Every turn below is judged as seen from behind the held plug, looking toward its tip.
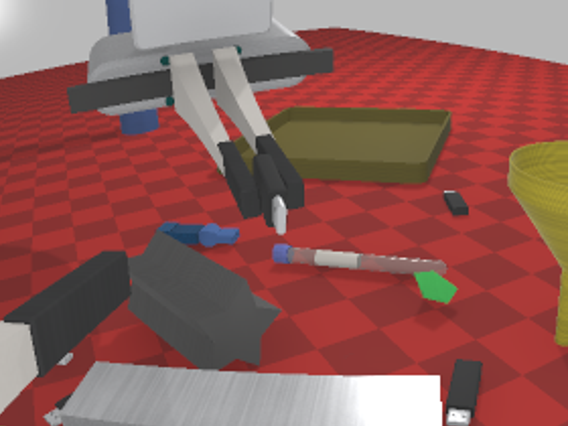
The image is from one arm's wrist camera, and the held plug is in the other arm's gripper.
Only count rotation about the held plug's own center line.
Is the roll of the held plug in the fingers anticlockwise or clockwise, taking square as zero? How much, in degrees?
Anticlockwise, 7°
